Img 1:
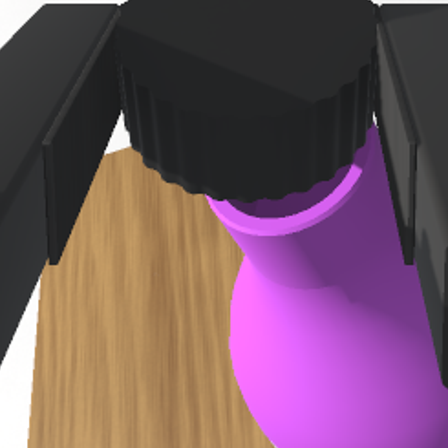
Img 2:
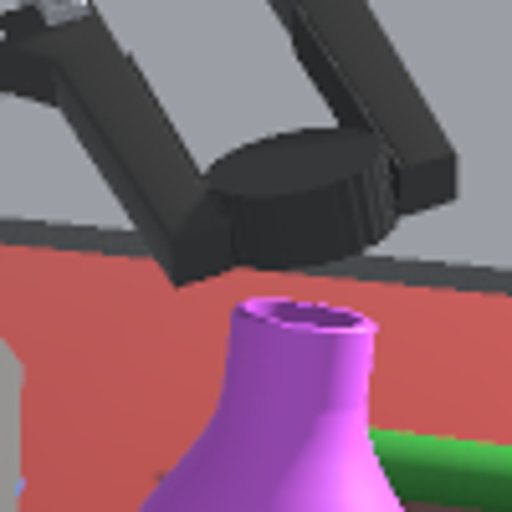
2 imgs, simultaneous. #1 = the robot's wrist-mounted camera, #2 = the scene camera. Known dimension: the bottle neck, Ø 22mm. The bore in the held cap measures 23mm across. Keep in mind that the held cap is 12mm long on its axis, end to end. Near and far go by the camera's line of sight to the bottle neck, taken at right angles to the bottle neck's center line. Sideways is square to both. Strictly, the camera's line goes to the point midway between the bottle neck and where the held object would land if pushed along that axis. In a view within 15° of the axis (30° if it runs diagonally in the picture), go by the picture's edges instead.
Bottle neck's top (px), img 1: (286, 152)
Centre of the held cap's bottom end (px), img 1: (249, 105)
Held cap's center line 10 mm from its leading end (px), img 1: (247, 38)
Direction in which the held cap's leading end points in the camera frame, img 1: [0.00, 0.80, 0.61]
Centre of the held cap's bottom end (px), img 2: (308, 234)
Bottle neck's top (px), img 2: (304, 314)
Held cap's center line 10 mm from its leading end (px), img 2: (296, 173)
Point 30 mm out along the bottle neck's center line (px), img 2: (328, 120)
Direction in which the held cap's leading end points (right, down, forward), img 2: [0.18, 0.91, 0.36]
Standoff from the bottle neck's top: 12.0 mm
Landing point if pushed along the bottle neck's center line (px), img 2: (299, 311)
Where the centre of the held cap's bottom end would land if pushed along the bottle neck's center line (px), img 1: (287, 166)
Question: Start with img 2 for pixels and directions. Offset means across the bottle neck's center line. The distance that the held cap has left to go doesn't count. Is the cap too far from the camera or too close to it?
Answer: Too far from the camera, by 1.9 mm.
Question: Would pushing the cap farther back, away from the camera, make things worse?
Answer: Yes
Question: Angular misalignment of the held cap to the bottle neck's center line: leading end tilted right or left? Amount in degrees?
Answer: Right, 17.1°
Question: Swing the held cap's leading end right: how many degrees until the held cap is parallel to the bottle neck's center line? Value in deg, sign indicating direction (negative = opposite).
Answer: -17.1
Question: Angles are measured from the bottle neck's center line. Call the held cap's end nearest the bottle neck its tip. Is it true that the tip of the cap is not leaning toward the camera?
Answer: Yes
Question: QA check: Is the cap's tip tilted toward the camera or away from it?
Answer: The tip is tilted 12.9° away from the camera.
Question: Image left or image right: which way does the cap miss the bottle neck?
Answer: Image left
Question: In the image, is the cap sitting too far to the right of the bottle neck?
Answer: No
